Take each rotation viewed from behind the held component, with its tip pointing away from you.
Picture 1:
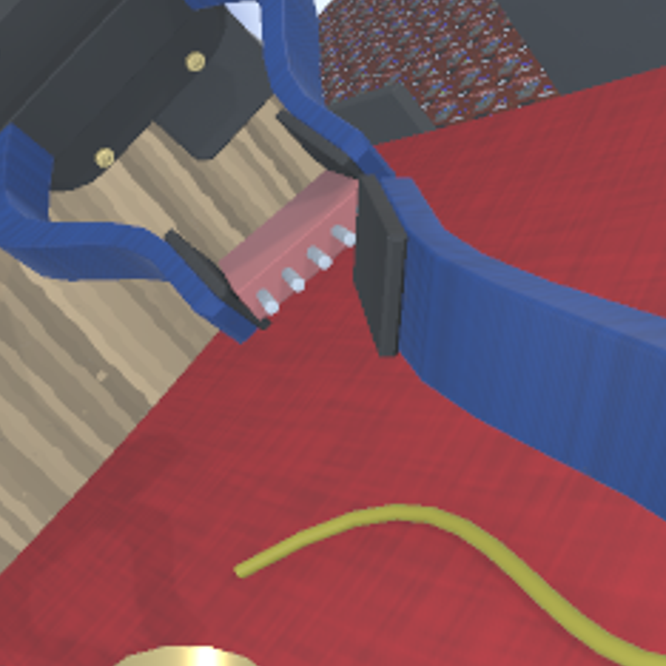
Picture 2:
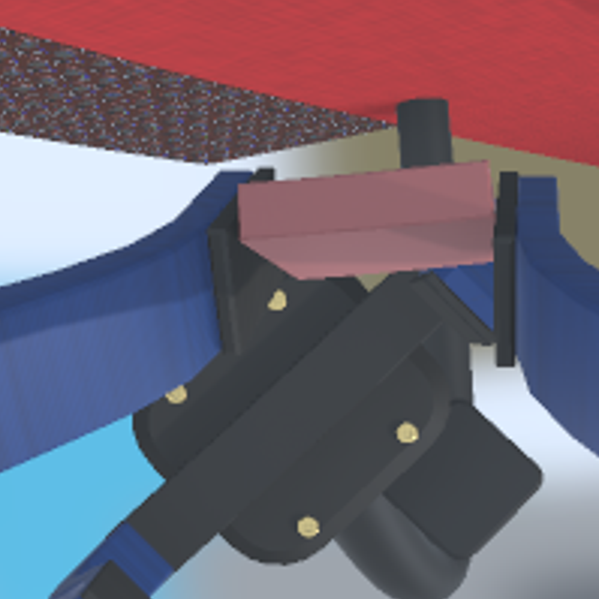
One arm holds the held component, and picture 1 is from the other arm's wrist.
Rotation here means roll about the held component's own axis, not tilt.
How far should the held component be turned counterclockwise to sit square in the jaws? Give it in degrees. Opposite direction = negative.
-7
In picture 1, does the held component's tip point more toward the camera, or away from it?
toward
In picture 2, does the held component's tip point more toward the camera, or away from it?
away
